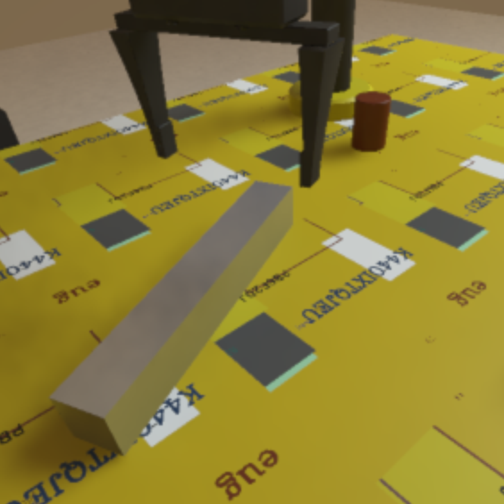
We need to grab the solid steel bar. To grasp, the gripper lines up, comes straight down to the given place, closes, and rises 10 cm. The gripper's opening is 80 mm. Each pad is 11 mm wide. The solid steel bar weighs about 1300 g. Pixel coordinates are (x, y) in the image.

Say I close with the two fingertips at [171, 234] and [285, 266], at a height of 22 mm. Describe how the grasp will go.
It swings in the fingers, since they grip too far from its center of mass.
